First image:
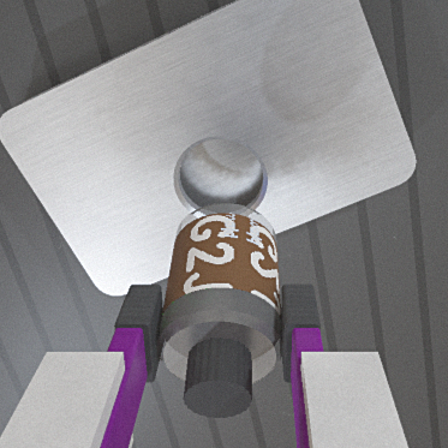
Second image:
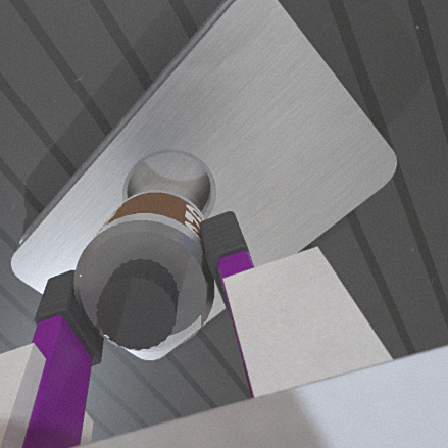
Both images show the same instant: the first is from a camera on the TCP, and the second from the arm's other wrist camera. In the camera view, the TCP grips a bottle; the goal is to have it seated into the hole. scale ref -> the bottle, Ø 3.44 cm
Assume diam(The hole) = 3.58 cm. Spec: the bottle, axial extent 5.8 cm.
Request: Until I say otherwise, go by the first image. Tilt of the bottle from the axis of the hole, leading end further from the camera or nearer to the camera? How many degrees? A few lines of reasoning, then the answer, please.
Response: Leading end at (226, 238)
50 mm back along its center line: (219, 369)
If it were straight, that would be at (215, 334)
The difference has a component of 38.9 px further from the camera
At about 3.14 px/mm, that's 38.9 / 3.14 = 12.4 mm
Its back end leans asin(12.4 / 50) = 14° that way, so its leading end points nearer to the camera
Answer: 14 deg nearer
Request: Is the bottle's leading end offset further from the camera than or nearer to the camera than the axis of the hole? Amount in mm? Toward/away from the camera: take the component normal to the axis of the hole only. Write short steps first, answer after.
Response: The first image: leading end at (226, 238), hole at (220, 181)
The second image: leading end at (158, 240), hole at (169, 196)
Let g be the gap along the axis, d the offset away from the first image's camera, and s the offset to the right in the first image
s ≈ 5.1 mm
In the first image it looks 18.9 mm out along the axis: 0.39 g + 0.92 d - 0.03 s = 18.9
In the second image it looks 13.9 mm out along the axis: 0.4 g - 0.91 d + 0.11 s = 13.9
Solving: g = 41.0 mm, d = 3.3 mm
Answer: 3.3 mm further
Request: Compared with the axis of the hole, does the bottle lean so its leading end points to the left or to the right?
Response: Left
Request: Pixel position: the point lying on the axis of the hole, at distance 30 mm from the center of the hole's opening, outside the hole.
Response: (215, 212)
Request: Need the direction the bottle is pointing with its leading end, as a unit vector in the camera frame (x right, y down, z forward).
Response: [-0.01, -0.57, 0.82]
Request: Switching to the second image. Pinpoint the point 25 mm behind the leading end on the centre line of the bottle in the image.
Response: (150, 264)
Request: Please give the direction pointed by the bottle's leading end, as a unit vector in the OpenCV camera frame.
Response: [0.11, -0.36, 0.93]
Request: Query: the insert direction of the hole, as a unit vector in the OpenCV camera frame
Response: [0.00, -0.56, 0.83]
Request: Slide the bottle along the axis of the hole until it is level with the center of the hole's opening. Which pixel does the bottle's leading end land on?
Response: (155, 191)
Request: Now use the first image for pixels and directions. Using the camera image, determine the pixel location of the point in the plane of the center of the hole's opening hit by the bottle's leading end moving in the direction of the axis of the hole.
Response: (231, 190)
